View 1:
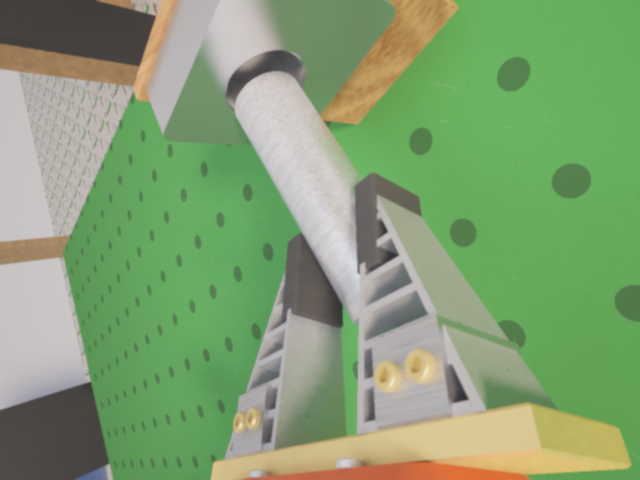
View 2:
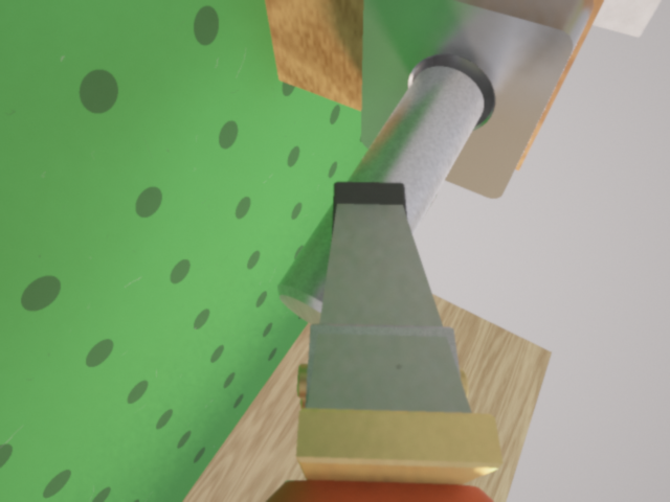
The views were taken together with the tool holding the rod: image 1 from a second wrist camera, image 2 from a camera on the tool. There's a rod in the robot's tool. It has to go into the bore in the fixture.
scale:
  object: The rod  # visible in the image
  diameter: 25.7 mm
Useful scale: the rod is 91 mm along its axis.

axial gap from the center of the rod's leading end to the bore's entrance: 3 mm
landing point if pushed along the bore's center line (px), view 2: (452, 89)
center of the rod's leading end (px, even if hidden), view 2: (449, 94)
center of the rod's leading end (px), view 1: (265, 97)

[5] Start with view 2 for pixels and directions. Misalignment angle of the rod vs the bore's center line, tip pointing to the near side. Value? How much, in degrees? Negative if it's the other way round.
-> 5

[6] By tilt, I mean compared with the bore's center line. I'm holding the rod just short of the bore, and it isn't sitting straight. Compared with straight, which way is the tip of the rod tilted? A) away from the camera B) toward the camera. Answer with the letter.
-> B
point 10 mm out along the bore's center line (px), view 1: (277, 106)
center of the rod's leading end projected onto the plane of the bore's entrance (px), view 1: (262, 91)
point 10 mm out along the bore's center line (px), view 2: (438, 113)

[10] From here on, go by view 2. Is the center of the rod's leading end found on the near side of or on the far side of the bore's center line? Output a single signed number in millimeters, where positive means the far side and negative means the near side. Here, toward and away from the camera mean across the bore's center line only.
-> -3

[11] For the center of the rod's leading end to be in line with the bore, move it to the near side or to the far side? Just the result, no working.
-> far side
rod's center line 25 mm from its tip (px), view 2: (417, 146)
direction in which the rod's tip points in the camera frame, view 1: [-0.47, -0.80, 0.37]
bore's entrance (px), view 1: (266, 86)
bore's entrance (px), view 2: (449, 96)
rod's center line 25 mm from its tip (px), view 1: (295, 145)
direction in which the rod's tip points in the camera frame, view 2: [0.51, -0.79, 0.34]

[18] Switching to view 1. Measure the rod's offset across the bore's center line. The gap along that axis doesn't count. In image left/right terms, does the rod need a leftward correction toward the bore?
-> No

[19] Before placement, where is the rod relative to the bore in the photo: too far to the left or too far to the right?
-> It's too far to the left.

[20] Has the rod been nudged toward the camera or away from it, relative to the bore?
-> Away from it

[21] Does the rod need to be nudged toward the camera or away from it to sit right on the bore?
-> Toward it
